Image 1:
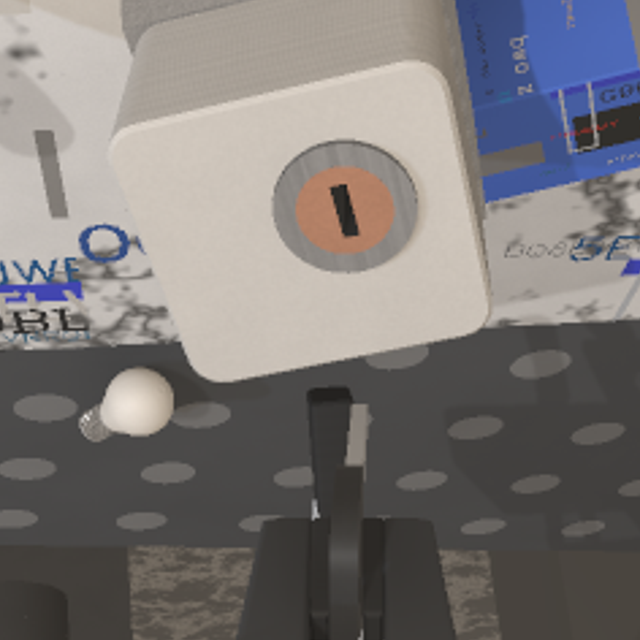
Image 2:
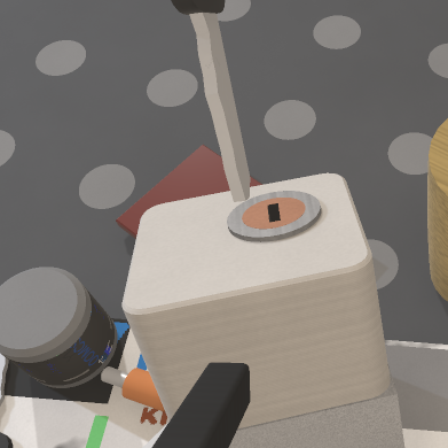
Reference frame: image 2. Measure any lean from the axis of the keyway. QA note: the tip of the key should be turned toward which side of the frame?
Right
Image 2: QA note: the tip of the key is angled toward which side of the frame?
Left
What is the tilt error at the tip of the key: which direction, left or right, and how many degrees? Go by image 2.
Left, 2°
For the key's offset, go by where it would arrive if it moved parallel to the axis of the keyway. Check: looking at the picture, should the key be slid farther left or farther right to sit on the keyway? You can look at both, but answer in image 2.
Farther right
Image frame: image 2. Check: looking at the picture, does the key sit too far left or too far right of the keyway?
Too far left
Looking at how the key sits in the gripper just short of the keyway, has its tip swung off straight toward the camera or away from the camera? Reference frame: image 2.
Its tip has swung 15° toward the camera.
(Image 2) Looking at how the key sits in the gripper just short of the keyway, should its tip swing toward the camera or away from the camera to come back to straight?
Its tip should swing 15° away from the camera.
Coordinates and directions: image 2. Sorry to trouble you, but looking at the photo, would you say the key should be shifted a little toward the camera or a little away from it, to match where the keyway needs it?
away
